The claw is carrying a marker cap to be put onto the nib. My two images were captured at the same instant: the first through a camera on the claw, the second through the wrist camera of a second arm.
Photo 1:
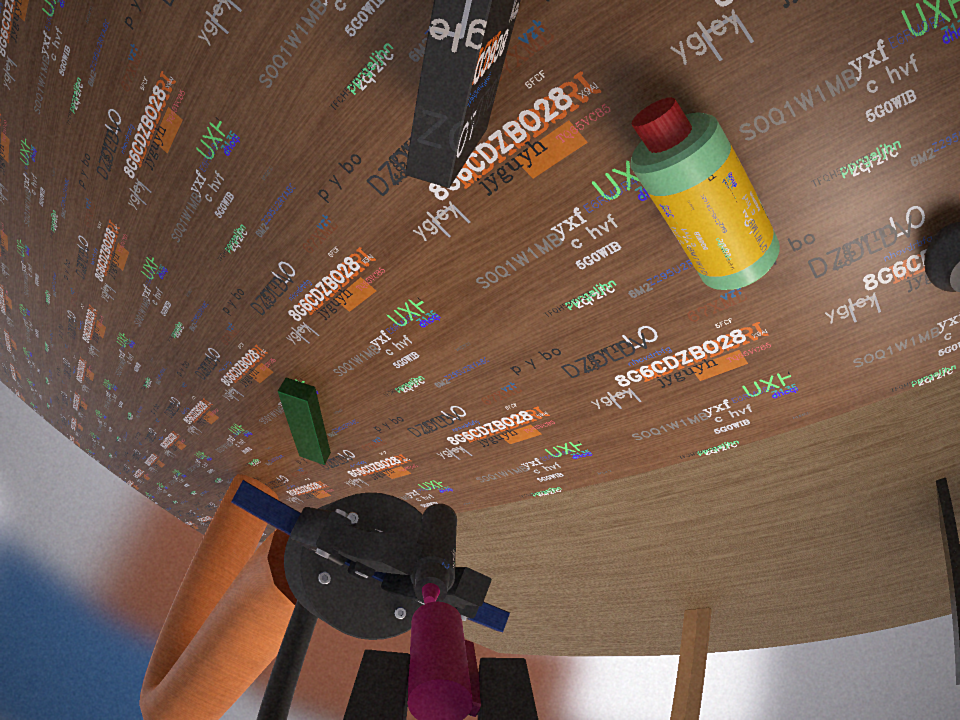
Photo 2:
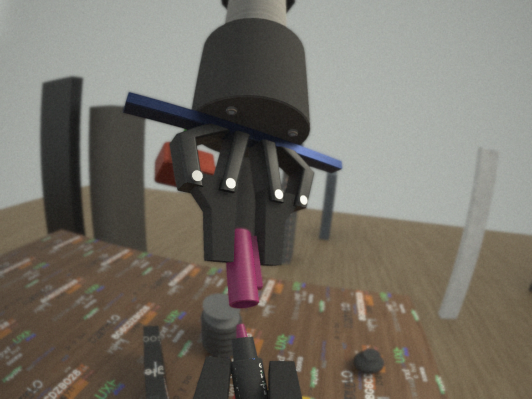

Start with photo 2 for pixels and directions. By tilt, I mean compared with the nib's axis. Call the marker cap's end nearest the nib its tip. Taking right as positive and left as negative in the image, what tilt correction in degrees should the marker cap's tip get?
2°
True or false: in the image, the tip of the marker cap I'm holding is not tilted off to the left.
False
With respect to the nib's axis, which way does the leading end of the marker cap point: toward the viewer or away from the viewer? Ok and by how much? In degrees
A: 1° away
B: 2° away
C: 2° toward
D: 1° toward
C
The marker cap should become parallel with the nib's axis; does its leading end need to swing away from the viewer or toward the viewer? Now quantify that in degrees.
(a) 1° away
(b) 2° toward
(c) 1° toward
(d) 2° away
d
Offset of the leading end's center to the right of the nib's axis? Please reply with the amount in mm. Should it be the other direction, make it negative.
2.8
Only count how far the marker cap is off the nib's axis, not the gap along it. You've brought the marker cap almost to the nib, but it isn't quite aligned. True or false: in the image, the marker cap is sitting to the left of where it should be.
False
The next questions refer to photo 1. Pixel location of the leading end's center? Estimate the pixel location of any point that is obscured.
(436, 622)
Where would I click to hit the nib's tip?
(429, 601)
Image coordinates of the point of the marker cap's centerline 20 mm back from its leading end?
(438, 667)
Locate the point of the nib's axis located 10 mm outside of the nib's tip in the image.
(427, 619)
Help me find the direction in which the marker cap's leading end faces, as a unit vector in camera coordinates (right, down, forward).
[-0.09, -0.03, 1.00]
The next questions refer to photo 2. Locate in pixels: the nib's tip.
(240, 324)
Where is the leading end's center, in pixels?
(244, 304)
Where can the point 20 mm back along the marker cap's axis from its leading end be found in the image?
(239, 261)
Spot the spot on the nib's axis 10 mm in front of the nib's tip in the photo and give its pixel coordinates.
(236, 301)
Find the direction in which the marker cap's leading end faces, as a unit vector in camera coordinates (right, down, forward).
[0.13, 0.80, -0.58]
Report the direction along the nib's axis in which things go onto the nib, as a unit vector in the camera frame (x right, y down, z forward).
[0.17, 0.82, -0.54]
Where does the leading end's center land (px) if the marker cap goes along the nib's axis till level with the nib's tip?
(247, 323)
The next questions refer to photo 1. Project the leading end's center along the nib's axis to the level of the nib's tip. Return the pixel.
(438, 607)
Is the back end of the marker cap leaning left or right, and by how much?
Right, 3°
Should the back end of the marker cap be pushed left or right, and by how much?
Left, 3°
